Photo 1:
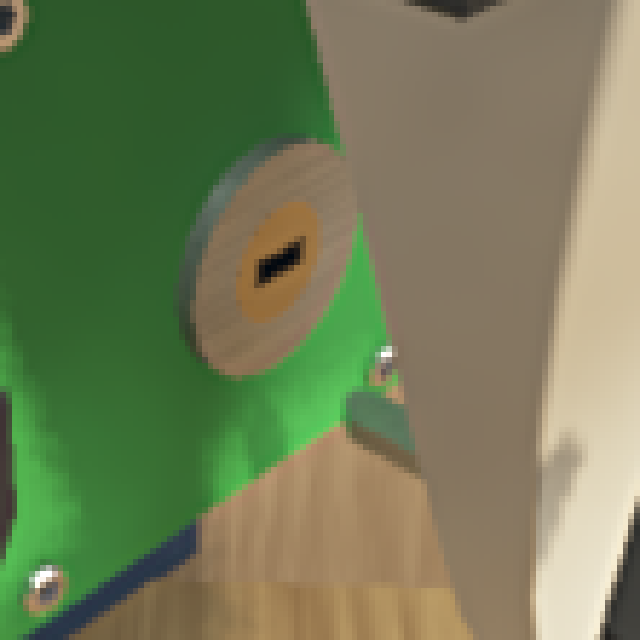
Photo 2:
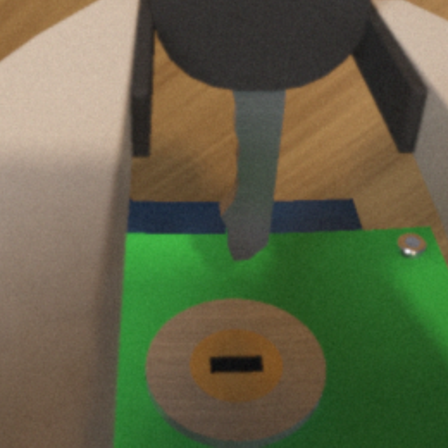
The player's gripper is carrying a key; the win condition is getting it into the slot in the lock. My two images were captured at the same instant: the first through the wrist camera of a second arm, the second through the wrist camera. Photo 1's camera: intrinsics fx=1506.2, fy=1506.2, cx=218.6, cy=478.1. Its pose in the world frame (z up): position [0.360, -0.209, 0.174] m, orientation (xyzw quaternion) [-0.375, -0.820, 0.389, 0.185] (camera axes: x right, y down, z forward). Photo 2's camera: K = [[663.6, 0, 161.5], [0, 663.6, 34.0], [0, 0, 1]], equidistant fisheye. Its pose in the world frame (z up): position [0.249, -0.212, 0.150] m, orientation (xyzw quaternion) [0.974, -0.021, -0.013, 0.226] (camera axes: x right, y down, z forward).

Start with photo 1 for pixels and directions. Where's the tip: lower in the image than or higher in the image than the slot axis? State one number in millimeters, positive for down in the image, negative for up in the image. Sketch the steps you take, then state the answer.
Tip at x=348, y=402, slot at x=279, y=262
Gap along the axis ≈ 10.5 mm
Pushed straight in, it lands at x=271, y=362
Its miss has a component of 92.0 px down in the image
Scale that way ≈ 9.68 px/mm
Offset = 92.0 / 9.68 = 9.5 mm
Final answer: 9.5
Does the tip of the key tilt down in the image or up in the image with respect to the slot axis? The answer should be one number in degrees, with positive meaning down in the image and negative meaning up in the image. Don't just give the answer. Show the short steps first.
Tip at x=348, y=402
30 mm back along its center line: x=601, y=536
If it were straight, that would be at x=601, y=535
The difference has a component of 0.5 px down in the image
At about 10.88 px/mm, that's 0.5 / 10.88 = 0.0 mm
Its rear end leans asin(0.0 / 30) = 0° that way
Final answer: 0
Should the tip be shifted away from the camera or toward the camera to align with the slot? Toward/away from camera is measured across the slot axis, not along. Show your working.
Photo 1: tip at x=348, y=402, slot at x=279, y=262
Photo 2: tip at x=240, y=254, slot at x=236, y=364
Let g be the gap along the axis, d the offset away from photo 1's camera, and s the offset downward in photo 1
s ≈ 9.5 mm
In photo 1 it looks 12.6 mm out along the axis: 0.83 g + 0.55 d - 0.02 s = 12.6
In photo 2 it looks -1.4 mm across the axis (right is positive): -0.86 d + 0.51 s = -1.4
Solving: g = 10.6 mm, d = 7.3 mm
Final answer: toward
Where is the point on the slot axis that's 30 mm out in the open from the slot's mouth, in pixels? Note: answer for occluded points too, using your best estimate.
x=527, y=381
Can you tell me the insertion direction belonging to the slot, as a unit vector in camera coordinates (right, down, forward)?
[-0.73, -0.44, 0.53]
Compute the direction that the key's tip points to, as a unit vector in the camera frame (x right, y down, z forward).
[-0.73, -0.44, 0.53]
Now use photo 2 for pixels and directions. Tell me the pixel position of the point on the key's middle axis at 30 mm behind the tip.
x=256, y=69
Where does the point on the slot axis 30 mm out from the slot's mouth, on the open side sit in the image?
x=255, y=206
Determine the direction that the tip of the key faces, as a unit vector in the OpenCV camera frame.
[0.00, 0.90, 0.44]
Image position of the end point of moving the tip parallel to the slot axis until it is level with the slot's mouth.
x=235, y=302
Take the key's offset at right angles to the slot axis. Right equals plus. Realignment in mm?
1.3 mm
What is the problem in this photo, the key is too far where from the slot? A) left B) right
A
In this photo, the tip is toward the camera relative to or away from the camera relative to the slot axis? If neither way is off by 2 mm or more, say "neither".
away
